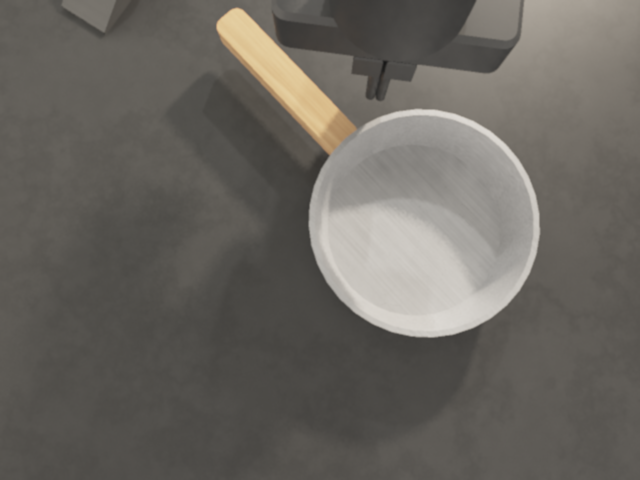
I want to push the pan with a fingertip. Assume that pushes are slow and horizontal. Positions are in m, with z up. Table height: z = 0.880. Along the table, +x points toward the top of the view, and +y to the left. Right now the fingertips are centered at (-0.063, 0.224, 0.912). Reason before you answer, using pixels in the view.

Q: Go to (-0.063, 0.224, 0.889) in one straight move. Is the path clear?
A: Path of the gripper's tip: (376, 84) to (373, 98)
Height above the table: 0.032 m to 0.009 m
Nothing is in the way.
Answer: Yes.
